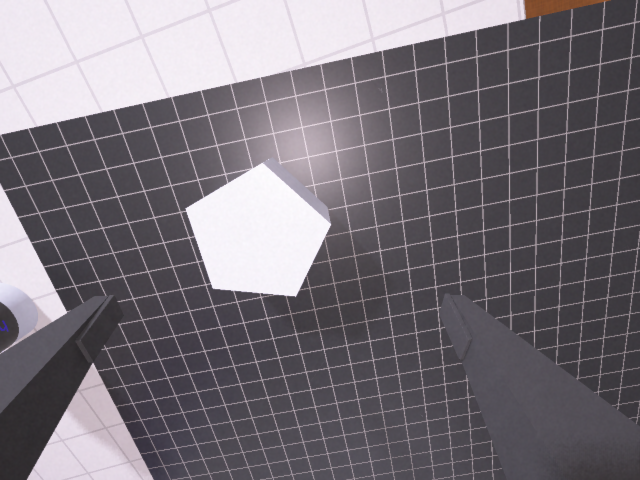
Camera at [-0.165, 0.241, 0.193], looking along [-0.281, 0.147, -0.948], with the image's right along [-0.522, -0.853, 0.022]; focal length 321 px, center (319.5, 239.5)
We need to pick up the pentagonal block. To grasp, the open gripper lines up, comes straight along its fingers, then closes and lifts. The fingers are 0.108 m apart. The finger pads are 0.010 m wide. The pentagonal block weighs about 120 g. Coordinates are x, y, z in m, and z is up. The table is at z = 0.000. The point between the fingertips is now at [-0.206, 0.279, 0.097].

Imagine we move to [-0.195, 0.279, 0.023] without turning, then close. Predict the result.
It's held firmly, and lifts cleanly.

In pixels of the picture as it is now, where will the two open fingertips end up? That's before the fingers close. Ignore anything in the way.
[182, 219] and [381, 219]

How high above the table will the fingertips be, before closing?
0.023 m
